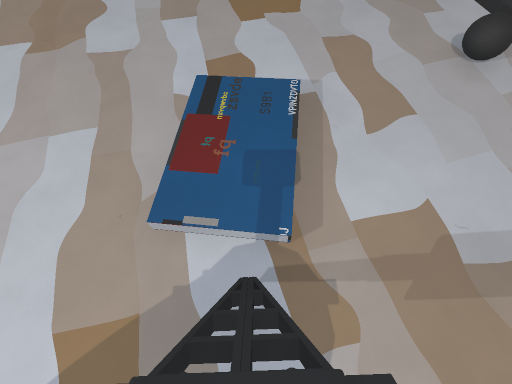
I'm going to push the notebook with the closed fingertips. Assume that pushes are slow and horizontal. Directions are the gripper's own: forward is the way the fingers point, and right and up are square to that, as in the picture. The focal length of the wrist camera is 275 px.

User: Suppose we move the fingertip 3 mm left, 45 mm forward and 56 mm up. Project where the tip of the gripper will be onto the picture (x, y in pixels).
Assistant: (242, 183)

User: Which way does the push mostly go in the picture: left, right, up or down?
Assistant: up

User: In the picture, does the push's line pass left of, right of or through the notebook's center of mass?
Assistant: Through it

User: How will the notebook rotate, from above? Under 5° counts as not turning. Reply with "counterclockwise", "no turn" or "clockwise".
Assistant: no turn

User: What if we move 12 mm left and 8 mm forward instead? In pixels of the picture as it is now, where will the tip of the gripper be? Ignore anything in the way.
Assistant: (230, 277)

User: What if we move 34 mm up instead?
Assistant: (245, 229)
